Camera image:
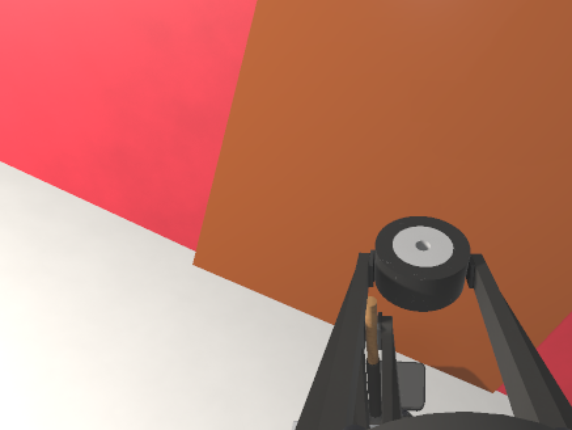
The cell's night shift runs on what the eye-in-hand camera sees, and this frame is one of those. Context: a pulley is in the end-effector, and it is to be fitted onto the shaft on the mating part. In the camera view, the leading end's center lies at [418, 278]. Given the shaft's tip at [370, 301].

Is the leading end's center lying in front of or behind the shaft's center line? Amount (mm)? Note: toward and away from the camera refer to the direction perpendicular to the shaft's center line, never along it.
4.6 mm behind
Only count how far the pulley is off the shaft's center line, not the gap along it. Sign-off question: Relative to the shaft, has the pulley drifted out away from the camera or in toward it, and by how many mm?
Out away from the camera, 4.6 mm
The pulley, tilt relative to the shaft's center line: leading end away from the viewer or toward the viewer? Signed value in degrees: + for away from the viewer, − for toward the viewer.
-2
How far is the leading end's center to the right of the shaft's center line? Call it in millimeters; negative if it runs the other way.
+20.9
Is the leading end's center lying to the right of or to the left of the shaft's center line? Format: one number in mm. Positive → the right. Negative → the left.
+20.9
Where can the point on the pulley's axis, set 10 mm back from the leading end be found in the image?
[421, 261]
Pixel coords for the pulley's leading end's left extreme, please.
[374, 276]
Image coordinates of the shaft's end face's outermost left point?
[363, 301]
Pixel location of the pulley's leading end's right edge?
[463, 280]
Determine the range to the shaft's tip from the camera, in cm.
21.1 cm
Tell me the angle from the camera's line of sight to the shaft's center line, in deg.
40
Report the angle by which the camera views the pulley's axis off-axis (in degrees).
45
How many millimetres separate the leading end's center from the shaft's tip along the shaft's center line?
9.9 mm
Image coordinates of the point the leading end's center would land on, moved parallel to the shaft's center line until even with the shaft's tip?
[418, 293]
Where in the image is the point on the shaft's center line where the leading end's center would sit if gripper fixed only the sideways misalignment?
[369, 286]
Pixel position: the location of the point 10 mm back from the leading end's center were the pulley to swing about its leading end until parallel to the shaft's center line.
[419, 262]
